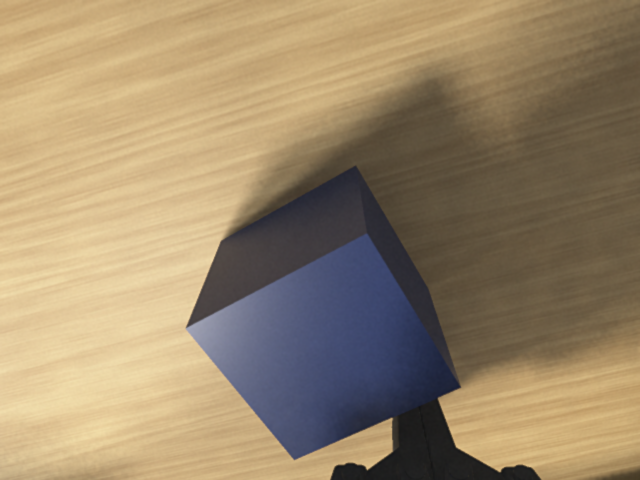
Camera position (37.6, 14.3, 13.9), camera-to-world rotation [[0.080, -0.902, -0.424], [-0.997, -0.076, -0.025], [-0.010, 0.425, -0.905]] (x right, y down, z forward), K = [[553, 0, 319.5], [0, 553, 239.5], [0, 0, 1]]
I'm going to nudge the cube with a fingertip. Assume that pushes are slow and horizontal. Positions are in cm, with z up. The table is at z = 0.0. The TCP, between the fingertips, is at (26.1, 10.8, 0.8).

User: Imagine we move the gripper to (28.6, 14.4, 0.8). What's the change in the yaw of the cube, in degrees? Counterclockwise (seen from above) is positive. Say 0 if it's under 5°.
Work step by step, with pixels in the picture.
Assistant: The push goes from (411, 404) to (297, 329).
In the picture, it goes mostly left.
The center of mass is at (326, 305). Projected to the push's height, it's at (326, 278).
The push's line passes below the center of mass.
Pushing left, below the center of mass, turns it clockwise.
Answer: -31
